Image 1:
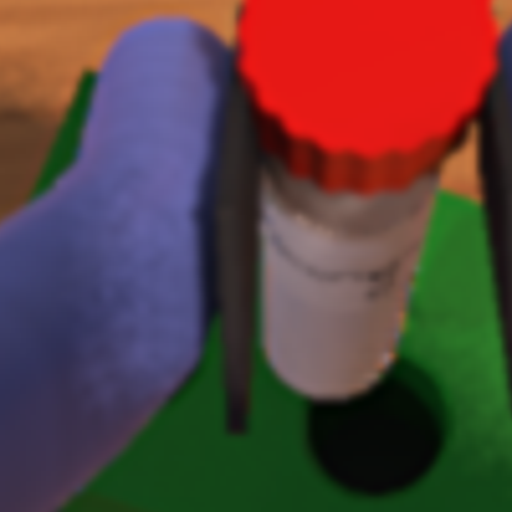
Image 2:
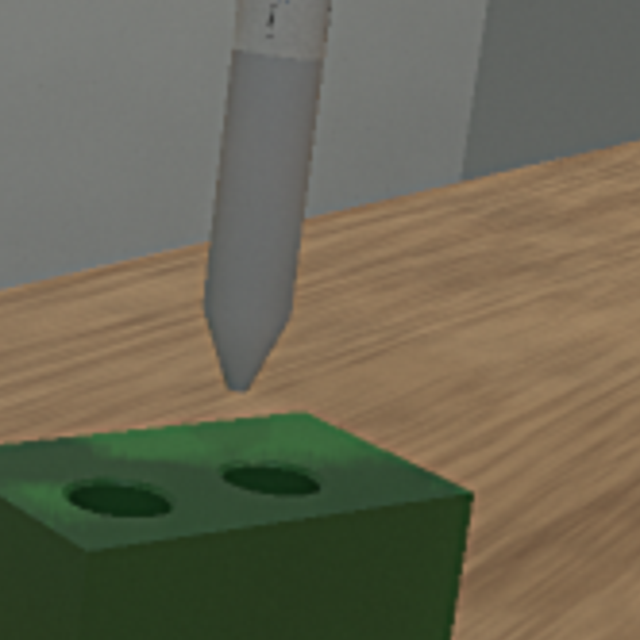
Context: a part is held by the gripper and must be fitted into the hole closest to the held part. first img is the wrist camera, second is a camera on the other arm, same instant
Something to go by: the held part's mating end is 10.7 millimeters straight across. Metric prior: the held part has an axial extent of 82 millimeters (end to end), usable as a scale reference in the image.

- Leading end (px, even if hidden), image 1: (328, 353)
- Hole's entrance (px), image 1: (377, 422)
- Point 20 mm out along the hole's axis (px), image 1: (378, 384)
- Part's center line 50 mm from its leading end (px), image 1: (348, 194)
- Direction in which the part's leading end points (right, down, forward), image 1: [-0.12, 0.40, 0.91]
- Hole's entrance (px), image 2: (272, 477)
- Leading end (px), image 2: (237, 389)
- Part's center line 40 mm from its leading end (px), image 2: (277, 58)
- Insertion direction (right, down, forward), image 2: [-0.13, 0.96, 0.25]
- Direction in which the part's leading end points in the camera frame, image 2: [-0.13, 0.97, 0.20]
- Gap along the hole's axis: 11 mm
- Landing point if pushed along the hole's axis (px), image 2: (226, 475)
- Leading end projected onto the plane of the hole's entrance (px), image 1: (329, 375)

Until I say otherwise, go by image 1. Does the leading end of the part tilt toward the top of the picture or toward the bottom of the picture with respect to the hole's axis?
Down

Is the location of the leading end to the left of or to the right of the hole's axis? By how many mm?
Left, 4 mm

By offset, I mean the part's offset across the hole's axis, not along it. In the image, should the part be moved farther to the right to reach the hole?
Yes

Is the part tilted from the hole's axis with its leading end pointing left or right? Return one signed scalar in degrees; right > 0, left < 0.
-2

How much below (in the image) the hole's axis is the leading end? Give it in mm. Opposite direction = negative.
-4

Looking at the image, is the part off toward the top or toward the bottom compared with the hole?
It's off toward the top of the image.

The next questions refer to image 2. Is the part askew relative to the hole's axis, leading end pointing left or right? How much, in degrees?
0 degrees
